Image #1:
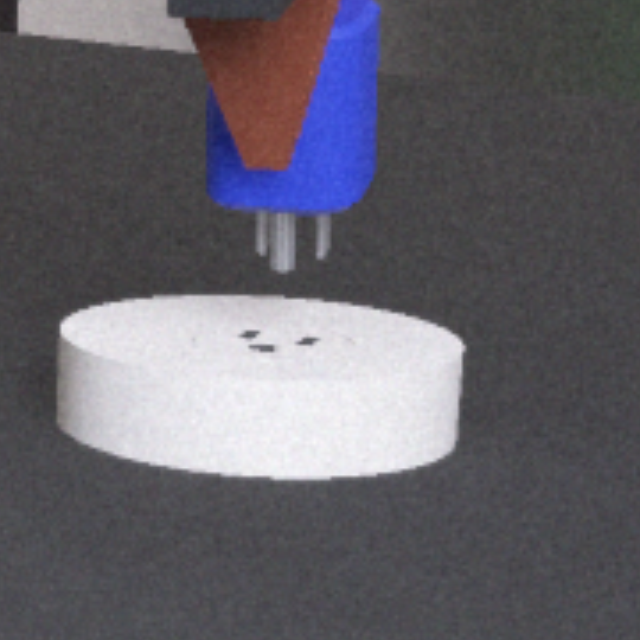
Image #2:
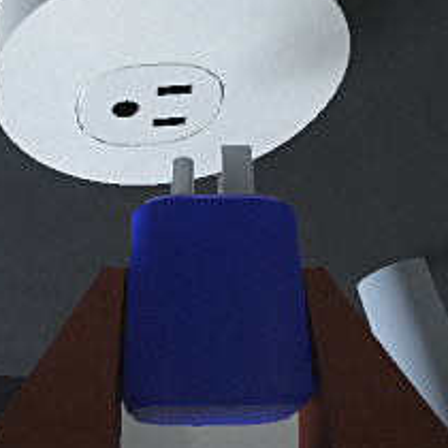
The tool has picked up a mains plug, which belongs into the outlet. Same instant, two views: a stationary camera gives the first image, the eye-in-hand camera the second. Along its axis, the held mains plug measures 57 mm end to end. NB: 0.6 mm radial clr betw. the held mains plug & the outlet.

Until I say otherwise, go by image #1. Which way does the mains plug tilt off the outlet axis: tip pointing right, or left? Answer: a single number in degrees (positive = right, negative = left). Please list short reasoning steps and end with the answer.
Tip at [288, 259]
20 mm back along its center line: [290, 173]
If it were straight, that would be at [294, 169]
The difference has a component of 3.8 px left
At about 4.86 px/mm, that's 3.8 / 4.86 = 0.8 mm
Its back end leans asin(0.8 / 20) = 2° that way, so its tip points right
Answer: 2

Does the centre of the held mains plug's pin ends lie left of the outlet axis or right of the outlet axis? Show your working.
Tip at [288, 259], outlet at [271, 342]
Gap along the axis ≈ 16.4 mm
Pushed straight in, it lands at [284, 332]
Its miss has a component of 11.8 px right
Scale that way ≈ 4.81 px/mm
Offset = 11.8 / 4.81 = 2.5 mm
Answer: Right

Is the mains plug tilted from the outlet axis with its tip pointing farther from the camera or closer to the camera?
Farther

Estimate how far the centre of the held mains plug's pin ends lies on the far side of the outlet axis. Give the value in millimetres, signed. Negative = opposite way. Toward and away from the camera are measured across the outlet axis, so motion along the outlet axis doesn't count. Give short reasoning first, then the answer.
Image #1: tip at [288, 259], outlet at [271, 342]
Image #2: tip at [210, 161], outlet at [150, 107]
Let g be the gap along the axis, d the offset away from image #1's camera, and s the offset to the right in image #1
s ≈ 2.5 mm
In image #1 it looks 18.3 mm out along the axis: 0.98 g + 0.22 d = 18.3
In image #2 it looks 10.8 mm across the axis (right is positive): 1.0 d + 0.09 s = 10.8
Solving: g = 16.3 mm, d = 10.6 mm
Answer: 10.6

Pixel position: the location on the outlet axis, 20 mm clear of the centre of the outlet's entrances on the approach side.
[277, 252]

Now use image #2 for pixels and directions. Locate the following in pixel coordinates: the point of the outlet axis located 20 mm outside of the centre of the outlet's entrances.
[164, 180]

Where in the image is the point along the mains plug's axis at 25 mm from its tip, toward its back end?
[212, 263]

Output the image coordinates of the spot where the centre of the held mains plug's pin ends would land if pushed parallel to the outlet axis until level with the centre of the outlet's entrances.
[196, 103]

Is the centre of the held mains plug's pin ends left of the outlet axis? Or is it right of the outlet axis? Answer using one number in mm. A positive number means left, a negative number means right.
-10.7

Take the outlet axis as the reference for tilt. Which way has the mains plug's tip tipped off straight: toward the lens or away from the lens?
Away from the lens, by 2°.

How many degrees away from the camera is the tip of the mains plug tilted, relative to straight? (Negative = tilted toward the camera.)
2°
